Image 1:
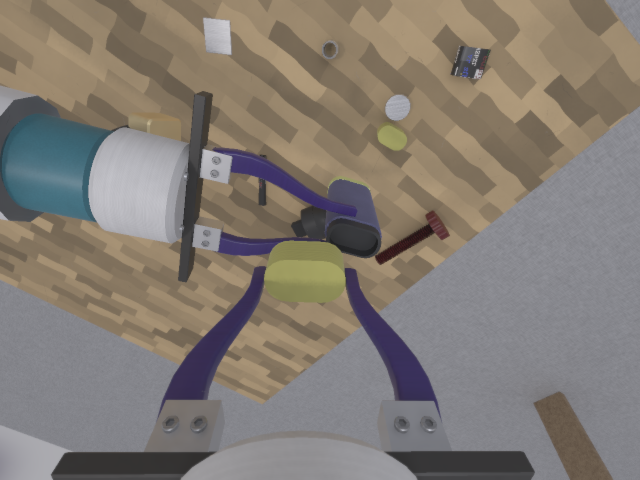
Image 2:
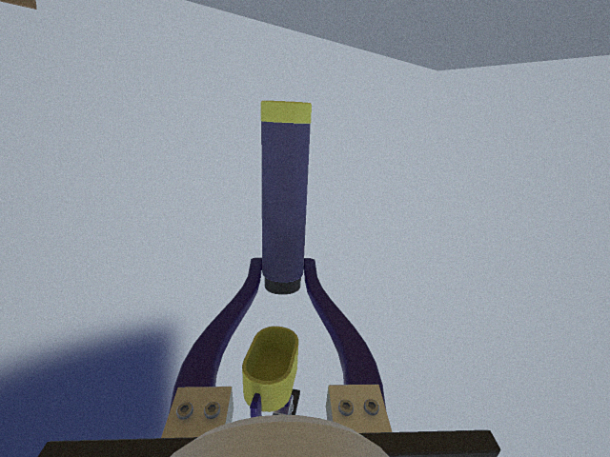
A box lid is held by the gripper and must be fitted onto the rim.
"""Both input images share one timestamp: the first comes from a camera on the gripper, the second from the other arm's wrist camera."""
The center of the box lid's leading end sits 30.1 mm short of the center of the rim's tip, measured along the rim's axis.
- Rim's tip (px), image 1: [353, 241]
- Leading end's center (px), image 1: [306, 261]
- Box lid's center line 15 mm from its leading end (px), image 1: [305, 276]
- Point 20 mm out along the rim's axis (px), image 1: [355, 257]
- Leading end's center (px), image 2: [272, 351]
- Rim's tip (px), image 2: [282, 277]
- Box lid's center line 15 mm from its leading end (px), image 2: [271, 371]
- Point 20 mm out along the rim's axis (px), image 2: [282, 306]
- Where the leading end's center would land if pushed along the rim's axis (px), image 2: [272, 305]
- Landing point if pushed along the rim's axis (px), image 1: [310, 236]
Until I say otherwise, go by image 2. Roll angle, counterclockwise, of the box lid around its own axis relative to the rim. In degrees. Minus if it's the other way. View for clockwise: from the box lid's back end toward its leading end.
13
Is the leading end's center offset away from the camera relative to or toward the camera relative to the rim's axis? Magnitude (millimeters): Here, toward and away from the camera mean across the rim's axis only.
Toward, 27.6 mm
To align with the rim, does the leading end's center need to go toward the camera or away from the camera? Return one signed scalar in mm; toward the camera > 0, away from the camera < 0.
-27.6
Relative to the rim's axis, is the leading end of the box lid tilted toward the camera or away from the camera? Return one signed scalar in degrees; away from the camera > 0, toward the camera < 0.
-3
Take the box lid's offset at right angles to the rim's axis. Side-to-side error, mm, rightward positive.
-5.6 mm
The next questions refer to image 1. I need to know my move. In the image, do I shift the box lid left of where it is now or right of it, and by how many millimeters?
Right of it, 28.1 mm
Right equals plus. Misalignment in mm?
-28.1 mm
